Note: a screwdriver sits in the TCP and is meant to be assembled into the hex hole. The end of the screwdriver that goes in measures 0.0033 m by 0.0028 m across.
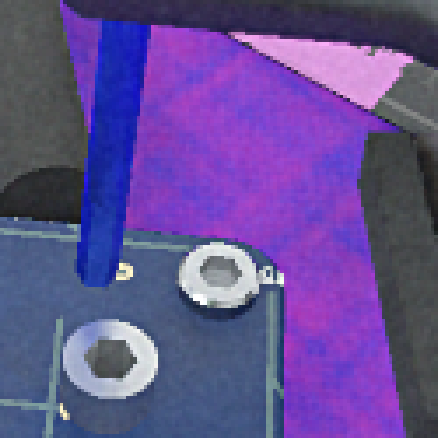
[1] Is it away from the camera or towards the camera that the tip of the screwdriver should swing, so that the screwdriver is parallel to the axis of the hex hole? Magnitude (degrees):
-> 0°

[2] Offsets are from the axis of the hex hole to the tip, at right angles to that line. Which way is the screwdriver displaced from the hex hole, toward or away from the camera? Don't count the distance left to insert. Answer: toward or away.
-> away

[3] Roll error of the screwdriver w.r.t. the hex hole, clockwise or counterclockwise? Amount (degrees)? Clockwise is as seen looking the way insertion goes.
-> 0°
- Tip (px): x=96, y=274
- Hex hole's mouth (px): x=110, y=358
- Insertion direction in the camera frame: [-0.03, 0.61, 0.79]
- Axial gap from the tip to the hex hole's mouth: 0.0010 m
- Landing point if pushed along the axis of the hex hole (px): x=95, y=282
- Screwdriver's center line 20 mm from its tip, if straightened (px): x=114, y=94
